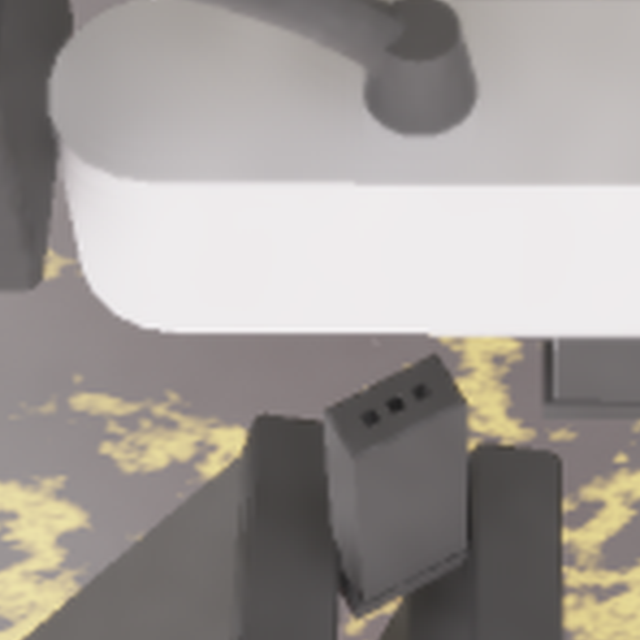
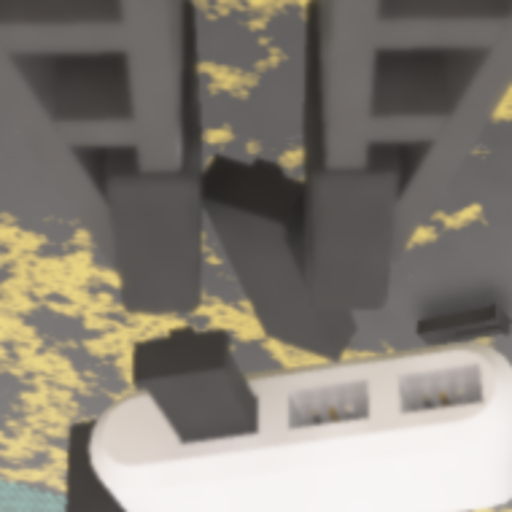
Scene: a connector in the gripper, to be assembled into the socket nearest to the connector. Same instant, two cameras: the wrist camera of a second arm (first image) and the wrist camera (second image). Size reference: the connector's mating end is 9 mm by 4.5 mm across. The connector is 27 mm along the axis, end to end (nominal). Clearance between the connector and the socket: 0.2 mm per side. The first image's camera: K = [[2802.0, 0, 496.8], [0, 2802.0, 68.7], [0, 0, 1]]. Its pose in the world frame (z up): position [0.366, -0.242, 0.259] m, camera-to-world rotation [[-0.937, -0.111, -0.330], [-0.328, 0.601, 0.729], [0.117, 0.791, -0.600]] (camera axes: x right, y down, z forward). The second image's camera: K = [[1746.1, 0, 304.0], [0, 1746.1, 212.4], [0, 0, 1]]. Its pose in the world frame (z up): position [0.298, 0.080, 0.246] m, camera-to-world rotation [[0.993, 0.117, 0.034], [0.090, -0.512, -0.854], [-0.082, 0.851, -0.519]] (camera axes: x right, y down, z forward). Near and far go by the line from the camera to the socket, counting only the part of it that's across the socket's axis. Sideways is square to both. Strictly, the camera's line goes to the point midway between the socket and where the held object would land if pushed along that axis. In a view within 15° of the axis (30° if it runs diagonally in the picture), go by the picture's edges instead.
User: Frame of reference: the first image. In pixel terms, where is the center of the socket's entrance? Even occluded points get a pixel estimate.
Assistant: [424, 261]
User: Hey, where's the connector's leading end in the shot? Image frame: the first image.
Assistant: [395, 404]
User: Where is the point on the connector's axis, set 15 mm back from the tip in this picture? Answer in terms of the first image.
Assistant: [398, 497]
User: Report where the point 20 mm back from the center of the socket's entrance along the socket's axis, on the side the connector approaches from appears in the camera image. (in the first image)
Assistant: [429, 414]
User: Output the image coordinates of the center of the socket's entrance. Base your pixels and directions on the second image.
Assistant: [328, 404]
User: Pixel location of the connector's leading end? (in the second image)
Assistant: [312, 334]
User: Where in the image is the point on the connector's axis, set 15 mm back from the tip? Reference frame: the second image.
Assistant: [277, 255]
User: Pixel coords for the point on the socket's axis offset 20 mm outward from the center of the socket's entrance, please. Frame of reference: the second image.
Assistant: [285, 319]
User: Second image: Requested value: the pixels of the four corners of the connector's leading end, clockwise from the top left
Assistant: [286, 304], [358, 330], [338, 364], [266, 338]
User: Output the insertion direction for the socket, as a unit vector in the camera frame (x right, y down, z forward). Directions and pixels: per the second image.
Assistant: [0.24, 0.54, 0.81]
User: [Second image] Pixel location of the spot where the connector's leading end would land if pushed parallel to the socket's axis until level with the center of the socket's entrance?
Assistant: [347, 407]
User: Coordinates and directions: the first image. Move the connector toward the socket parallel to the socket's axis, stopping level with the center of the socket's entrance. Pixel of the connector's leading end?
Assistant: [389, 270]
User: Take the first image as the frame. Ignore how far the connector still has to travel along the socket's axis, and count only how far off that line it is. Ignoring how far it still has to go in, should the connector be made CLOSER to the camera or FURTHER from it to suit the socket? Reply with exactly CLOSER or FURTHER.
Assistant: FURTHER
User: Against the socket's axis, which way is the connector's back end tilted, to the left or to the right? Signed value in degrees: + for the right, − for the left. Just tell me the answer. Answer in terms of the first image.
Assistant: 0
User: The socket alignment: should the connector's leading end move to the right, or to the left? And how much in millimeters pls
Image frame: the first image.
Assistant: 2.3 mm right
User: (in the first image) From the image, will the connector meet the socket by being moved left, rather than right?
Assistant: No
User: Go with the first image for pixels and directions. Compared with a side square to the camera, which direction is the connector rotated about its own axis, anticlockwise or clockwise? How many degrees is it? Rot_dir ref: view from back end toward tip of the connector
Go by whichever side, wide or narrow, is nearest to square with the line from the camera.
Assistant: 28° clockwise
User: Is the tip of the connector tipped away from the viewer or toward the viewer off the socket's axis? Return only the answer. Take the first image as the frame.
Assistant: toward
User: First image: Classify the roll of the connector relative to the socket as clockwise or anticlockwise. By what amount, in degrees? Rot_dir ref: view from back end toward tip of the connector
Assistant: 31° clockwise
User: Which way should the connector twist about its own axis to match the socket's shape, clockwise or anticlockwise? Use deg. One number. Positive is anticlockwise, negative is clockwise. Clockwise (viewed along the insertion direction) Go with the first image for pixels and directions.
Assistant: 31
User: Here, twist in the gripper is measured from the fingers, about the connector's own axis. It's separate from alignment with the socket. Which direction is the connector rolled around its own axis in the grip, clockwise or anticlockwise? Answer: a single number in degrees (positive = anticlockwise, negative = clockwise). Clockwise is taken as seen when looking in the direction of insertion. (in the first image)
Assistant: -31
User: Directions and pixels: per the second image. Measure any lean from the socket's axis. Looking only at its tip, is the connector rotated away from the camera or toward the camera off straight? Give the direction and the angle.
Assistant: Toward the camera, 2°
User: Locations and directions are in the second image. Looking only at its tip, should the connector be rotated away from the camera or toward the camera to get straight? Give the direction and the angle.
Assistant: Away from the camera, 2°
